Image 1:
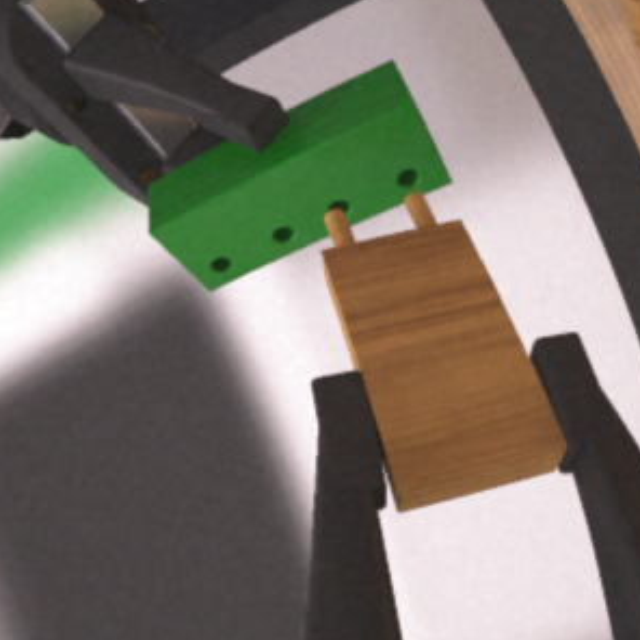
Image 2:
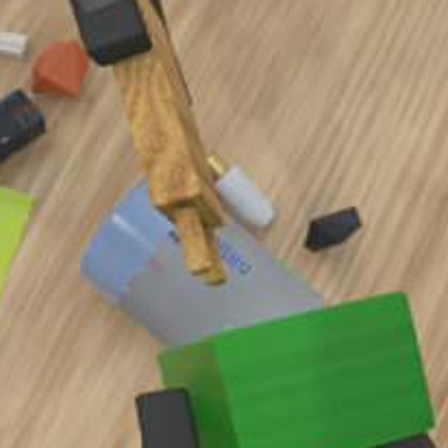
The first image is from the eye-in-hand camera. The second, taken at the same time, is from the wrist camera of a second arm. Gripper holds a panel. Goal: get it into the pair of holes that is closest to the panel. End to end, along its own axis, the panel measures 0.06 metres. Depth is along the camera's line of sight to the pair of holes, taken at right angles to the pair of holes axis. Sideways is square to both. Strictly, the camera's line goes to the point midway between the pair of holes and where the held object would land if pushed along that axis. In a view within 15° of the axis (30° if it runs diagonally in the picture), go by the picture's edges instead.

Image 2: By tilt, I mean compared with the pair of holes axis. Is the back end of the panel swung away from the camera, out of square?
Yes
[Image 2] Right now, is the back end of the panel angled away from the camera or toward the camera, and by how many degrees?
Away from the camera, 4 degrees
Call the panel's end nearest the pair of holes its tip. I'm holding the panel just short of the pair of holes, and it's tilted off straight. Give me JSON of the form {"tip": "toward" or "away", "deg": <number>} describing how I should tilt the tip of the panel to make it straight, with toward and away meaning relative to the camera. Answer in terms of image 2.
{"tip": "away", "deg": 4}
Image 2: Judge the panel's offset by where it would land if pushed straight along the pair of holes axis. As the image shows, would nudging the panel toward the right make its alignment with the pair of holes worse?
No
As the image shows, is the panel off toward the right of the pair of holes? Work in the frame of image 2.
No
